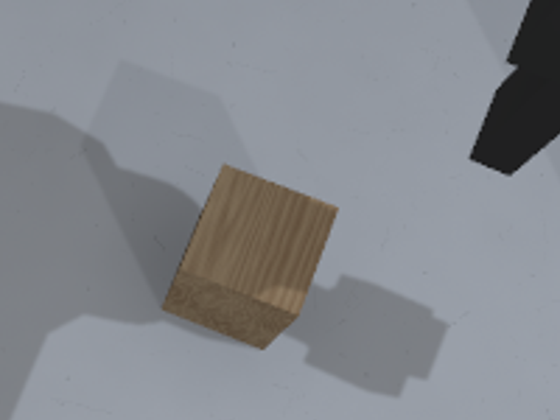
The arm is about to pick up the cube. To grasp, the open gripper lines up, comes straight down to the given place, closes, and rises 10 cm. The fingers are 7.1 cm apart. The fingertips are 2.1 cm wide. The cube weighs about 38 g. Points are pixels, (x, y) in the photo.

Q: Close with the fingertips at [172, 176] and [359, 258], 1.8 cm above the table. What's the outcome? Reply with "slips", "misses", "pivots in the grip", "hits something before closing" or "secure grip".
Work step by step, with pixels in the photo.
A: Way in: clear.
The fingers overlap it by 2.2 cm from their tips.
Width at the pads: 3.9 cm
Once gripped, the pads press on it head-on.
Weight: about 38 g
Center of mass: [244, 261], 1.7 cm horizontally from the middle of where it's gripped
The pads can hold that.
Answer: secure grip
